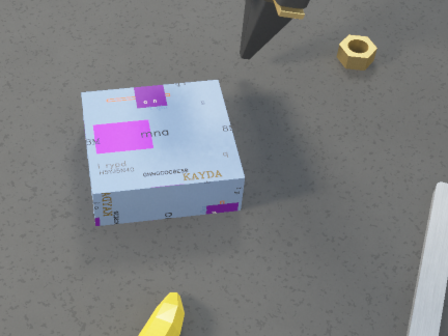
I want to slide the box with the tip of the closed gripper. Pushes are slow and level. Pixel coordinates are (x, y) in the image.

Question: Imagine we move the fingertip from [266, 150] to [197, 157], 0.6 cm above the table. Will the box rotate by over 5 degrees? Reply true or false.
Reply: false
